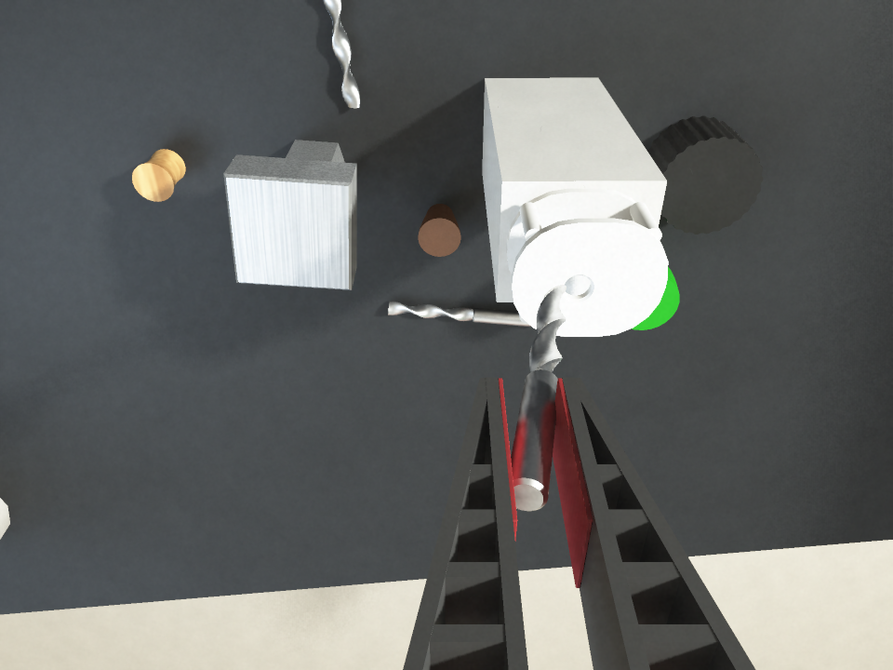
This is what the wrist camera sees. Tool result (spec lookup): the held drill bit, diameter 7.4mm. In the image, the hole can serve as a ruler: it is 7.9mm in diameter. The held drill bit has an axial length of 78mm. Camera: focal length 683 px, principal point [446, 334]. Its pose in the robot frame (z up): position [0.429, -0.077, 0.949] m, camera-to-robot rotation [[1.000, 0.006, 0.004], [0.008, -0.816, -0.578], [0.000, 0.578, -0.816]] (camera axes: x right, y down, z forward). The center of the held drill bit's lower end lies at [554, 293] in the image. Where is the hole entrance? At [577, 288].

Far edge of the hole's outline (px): [580, 299]
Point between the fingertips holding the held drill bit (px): [527, 410]
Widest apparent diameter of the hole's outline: 29 px
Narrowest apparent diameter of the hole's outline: 23 px
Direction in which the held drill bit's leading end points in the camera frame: [0.20, -0.49, 0.85]
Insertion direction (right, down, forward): [0.00, -0.58, 0.82]
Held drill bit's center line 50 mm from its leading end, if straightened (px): [586, 422]
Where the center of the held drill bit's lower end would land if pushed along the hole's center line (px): [550, 274]
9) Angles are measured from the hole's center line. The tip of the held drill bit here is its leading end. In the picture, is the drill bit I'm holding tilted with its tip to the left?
No
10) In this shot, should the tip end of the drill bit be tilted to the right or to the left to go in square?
It should be tilted to the left.
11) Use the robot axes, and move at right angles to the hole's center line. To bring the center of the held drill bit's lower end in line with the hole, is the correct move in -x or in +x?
+x
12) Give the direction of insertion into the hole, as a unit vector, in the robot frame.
[0.00, 0.00, -1.00]
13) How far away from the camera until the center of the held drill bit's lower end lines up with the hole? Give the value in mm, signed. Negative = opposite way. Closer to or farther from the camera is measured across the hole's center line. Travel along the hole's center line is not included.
6.8
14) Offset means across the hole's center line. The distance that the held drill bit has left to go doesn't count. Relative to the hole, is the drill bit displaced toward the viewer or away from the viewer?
Toward the viewer
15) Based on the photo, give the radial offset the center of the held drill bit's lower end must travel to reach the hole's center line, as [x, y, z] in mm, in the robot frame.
[8.1, -4.4, 0.0]
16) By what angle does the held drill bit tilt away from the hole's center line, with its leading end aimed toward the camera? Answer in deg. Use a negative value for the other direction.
-9
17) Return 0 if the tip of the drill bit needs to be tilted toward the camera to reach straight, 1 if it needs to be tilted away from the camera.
0
